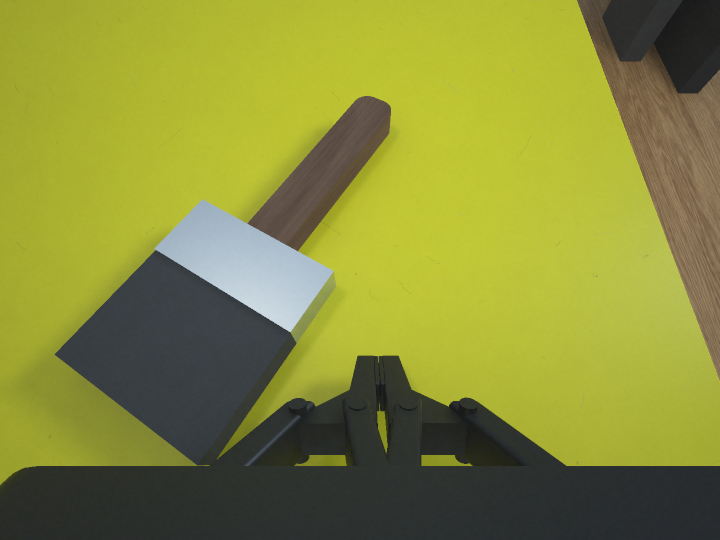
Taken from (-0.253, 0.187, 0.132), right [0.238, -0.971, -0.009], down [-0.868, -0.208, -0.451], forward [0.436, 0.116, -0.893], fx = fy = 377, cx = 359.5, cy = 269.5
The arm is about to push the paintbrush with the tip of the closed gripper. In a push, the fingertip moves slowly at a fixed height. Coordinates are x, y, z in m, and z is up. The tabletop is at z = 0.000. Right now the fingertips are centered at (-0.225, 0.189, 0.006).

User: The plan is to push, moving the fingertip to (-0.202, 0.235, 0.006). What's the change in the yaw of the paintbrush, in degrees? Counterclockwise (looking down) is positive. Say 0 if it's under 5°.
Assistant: 0
